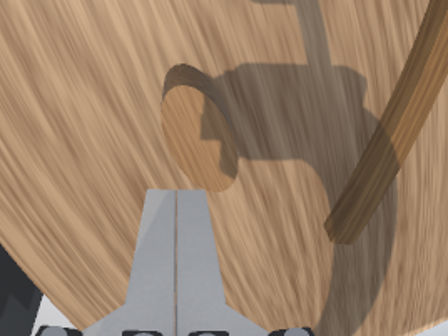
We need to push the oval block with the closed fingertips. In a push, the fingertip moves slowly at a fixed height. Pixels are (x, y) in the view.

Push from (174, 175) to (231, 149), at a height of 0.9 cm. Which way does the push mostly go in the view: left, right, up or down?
right

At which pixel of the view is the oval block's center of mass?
(199, 128)

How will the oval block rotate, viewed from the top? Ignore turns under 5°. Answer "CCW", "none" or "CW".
CCW
